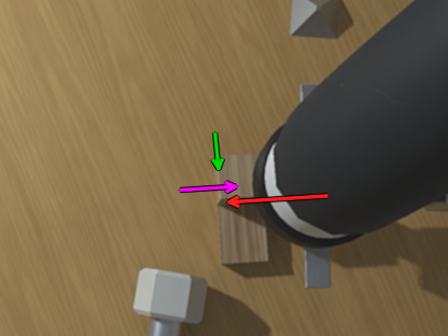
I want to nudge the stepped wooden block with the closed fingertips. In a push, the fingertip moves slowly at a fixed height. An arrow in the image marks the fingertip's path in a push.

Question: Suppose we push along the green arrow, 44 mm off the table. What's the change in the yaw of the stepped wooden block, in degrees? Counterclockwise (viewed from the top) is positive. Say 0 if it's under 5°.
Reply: 10

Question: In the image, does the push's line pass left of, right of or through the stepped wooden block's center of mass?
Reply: Left of it

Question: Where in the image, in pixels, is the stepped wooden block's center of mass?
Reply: (241, 193)

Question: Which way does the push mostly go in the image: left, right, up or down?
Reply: down
